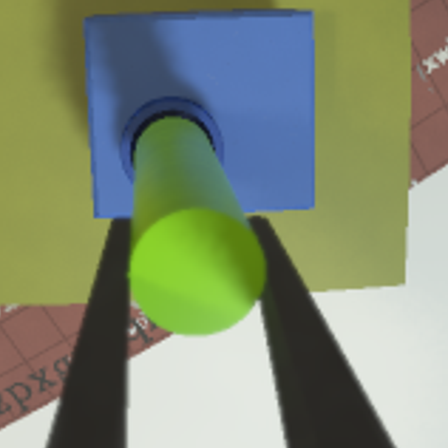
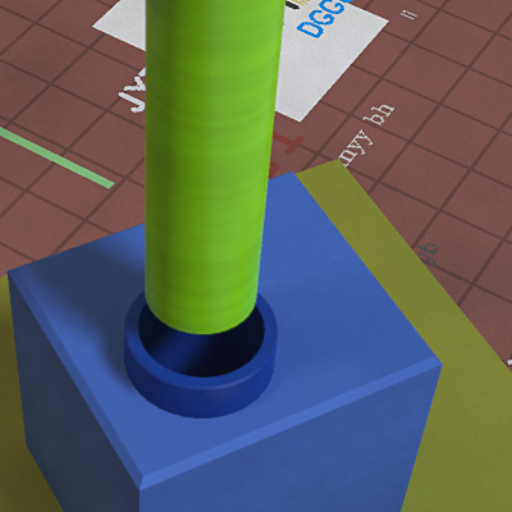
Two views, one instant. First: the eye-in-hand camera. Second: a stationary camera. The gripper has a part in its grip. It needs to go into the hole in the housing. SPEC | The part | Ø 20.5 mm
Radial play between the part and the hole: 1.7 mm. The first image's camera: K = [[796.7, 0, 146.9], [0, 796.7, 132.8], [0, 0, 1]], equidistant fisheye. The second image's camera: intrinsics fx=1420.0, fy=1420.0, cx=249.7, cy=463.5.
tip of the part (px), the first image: (173, 155)
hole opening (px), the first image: (172, 152)
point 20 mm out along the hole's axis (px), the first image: (175, 166)
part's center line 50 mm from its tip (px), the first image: (182, 200)
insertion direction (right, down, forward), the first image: [-0.01, -0.17, 0.99]
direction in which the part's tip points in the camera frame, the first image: [-0.01, -0.16, 0.99]
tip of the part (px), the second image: (200, 291)
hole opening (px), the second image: (201, 327)
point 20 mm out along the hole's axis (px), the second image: (205, 254)
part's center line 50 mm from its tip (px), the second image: (211, 73)
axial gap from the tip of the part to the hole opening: 9.3 mm
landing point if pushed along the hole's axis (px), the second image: (199, 324)
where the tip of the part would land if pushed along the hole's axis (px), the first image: (172, 148)
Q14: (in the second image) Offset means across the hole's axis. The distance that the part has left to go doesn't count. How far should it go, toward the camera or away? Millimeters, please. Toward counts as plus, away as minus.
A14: +0.7 mm
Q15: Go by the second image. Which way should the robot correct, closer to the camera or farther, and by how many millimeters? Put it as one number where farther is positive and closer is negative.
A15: -0.7 mm
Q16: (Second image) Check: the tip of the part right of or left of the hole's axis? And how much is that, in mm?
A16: left, 0.5 mm
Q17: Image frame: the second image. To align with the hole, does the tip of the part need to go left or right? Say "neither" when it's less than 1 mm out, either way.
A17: neither
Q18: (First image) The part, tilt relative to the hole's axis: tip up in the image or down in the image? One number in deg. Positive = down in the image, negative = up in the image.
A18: 0
